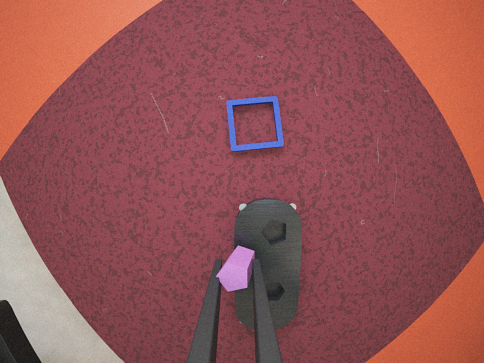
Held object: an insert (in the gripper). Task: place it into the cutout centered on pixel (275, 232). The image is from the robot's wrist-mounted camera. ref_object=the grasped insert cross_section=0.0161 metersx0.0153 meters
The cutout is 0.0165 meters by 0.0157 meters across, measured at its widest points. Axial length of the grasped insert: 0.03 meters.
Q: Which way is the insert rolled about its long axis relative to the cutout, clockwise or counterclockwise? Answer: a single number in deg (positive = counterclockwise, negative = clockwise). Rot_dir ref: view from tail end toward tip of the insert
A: 0
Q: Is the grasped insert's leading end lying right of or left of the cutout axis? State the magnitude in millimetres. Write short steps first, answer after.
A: Tip at (242, 258), cutout at (275, 232)
Gap along the axis ≈ 7.6 mm
Pushed straight in, it lands at (242, 254)
Its miss has a component of 32.1 px left
Scale that way ≈ 1.62 px/mm
Offset = 32.1 / 1.62 = 19.8 mm
Final answer: 19.8 mm left
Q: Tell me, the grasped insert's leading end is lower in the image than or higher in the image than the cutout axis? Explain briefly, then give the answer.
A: Tip at (242, 258), cutout at (275, 232)
Gap along the axis ≈ 7.6 mm
Pushed straight in, it lands at (242, 254)
Its miss has a component of 22.1 px down in the image
Scale that way ≈ 1.56 px/mm
Offset = 22.1 / 1.56 = 14.2 mm
Final answer: lower
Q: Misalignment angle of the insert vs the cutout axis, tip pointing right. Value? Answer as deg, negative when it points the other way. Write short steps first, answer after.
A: Tip at (242, 258)
20 mm back along its center line: (236, 270)
If it were straight, that would be at (242, 269)
The difference has a component of 6.3 px left
At about 1.93 px/mm, that's 6.3 / 1.93 = 3.3 mm
Its tail end leans asin(3.3 / 20) = 9° that way, so its tip points right
Final answer: 9
